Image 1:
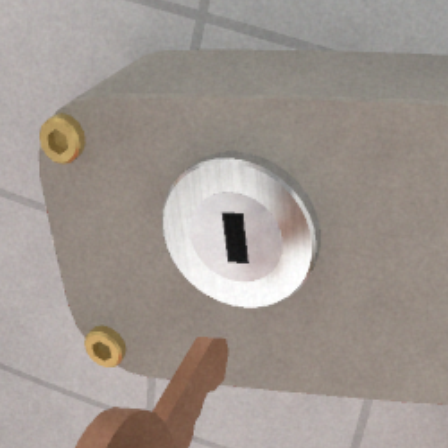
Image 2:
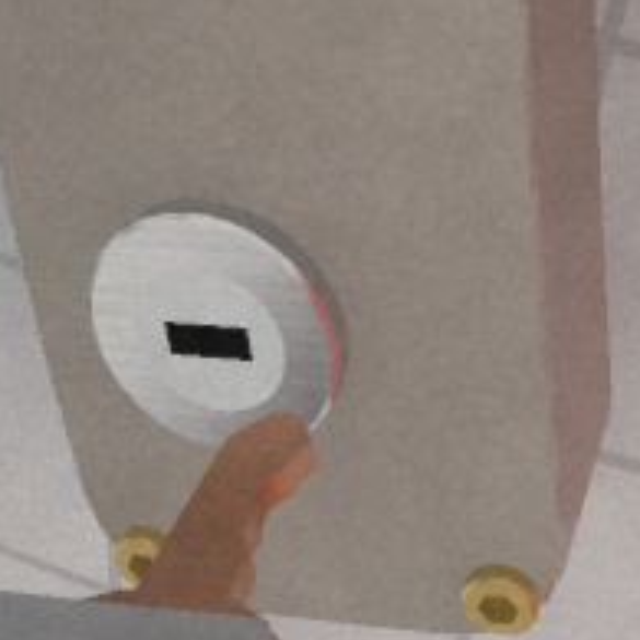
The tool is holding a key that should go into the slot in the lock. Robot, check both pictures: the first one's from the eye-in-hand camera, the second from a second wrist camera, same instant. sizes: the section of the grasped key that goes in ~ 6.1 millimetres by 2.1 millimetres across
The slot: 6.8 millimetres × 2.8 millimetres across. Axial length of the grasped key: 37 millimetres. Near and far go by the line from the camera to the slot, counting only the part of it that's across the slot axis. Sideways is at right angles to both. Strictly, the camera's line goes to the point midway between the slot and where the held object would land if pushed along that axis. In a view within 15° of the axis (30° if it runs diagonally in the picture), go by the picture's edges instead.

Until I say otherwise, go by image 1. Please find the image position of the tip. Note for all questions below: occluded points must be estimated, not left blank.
[219, 344]

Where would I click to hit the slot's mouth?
[235, 238]

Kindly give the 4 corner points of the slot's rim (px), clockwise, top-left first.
[221, 211], [243, 213], [249, 263], [227, 262]

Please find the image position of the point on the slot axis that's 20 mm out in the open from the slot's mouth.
[171, 329]

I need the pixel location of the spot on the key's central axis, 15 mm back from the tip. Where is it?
[173, 426]

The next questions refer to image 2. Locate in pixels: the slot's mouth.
[208, 341]

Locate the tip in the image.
[288, 425]

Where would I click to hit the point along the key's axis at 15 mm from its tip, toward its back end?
[205, 573]

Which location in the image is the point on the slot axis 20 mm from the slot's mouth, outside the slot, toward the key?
[88, 513]

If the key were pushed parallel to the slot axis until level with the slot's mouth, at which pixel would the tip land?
[330, 354]

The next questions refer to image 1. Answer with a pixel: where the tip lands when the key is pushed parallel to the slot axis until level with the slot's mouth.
[241, 306]

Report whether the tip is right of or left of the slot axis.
Right

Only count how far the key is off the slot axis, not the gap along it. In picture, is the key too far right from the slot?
Yes

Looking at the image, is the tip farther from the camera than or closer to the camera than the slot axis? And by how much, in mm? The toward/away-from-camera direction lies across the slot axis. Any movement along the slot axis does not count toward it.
Farther, 8.0 mm

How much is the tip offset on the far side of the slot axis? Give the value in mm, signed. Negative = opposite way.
+8.0

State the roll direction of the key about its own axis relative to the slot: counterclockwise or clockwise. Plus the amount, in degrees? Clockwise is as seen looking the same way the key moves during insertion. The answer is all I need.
Counterclockwise, 3 degrees
